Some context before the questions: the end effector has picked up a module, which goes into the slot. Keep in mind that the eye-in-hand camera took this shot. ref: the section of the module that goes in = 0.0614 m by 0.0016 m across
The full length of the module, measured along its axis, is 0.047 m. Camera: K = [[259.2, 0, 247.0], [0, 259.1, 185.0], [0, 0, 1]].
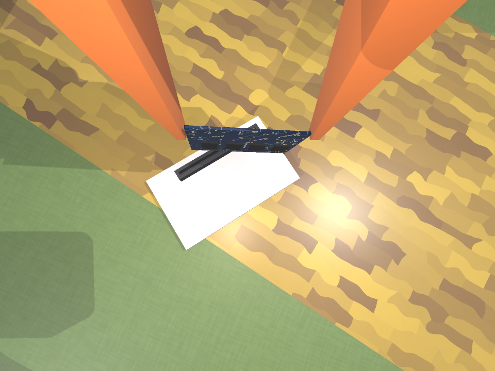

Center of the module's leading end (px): (239, 150)
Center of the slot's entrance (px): (218, 150)
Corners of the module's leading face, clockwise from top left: (193, 147), (283, 151), (283, 153), (193, 150)
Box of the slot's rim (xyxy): [178, 127, 257, 175]
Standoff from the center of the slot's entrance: 0.0122 m
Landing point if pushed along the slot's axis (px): (239, 155)

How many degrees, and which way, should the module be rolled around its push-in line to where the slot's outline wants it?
32.4° counterclockwise.

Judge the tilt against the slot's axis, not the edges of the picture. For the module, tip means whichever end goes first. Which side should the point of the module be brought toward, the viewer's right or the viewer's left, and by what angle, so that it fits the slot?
The viewer's right, 5.2°

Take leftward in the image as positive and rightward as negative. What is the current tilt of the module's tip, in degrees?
5.2°

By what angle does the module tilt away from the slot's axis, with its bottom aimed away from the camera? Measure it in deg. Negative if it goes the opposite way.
6.1

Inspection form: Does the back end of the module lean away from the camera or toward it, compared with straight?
The back end leans 6.1° toward the camera.

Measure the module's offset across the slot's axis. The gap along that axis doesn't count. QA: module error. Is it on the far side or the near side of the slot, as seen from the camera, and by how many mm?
Near side, 5.4 mm
